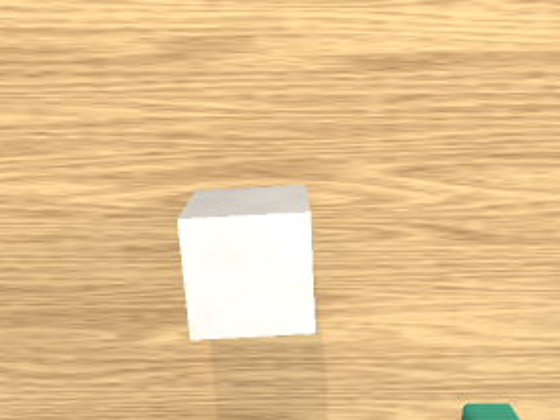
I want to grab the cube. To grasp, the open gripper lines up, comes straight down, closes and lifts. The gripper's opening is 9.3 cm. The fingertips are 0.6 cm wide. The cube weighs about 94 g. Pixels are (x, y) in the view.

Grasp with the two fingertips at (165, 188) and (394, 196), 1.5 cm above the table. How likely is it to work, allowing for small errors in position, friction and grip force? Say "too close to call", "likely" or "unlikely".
too close to call
